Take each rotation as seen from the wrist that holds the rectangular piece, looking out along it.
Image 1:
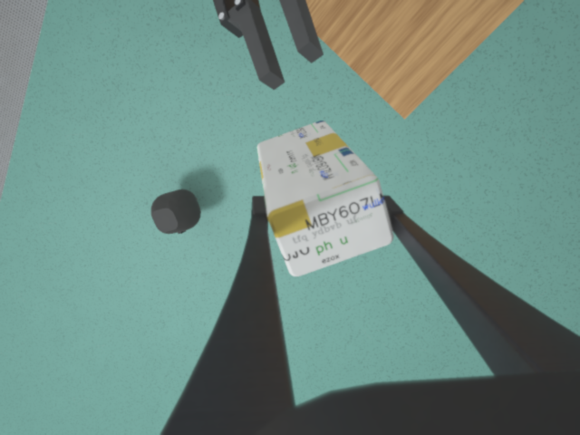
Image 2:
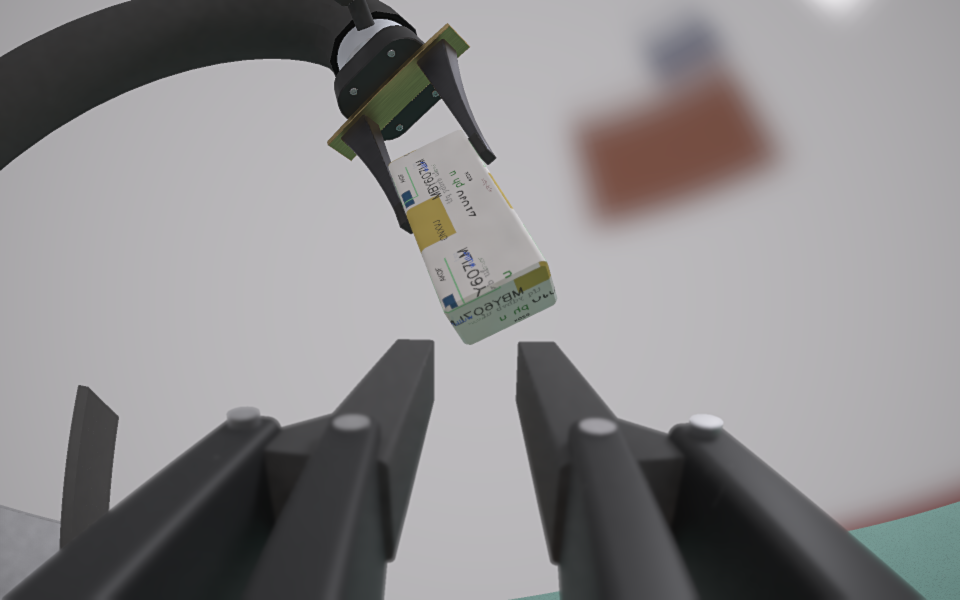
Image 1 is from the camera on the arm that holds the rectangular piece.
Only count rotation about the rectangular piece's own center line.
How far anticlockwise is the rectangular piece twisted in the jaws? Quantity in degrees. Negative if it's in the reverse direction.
21
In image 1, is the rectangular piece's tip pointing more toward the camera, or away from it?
away
